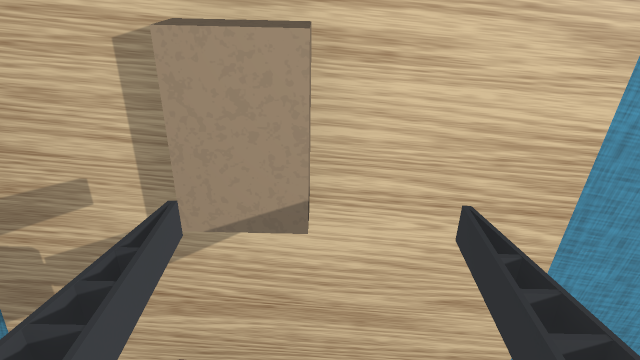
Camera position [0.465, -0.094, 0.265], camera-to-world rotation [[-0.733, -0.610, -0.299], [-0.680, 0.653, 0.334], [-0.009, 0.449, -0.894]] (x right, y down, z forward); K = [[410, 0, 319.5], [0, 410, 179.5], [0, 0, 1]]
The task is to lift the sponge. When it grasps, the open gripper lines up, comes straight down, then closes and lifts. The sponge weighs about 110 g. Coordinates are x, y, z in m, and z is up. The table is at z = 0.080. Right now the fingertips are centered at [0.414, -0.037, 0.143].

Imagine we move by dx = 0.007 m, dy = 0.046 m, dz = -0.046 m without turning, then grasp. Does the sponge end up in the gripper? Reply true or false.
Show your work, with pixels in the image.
Open fingertips: [143, 218] and [345, 222]
Their height above the table: 0.017 m
Way in: clear.
The fingers overlap it by 0.009 m from their tips.
Width at the pads: 0.058 m
Once gripped, the pads press on it head-on.
Weight: about 110 g
Center of mass: [243, 131], 0.043 m horizontally from the middle of where it's gripped
The pads can hold that.
Answer: true
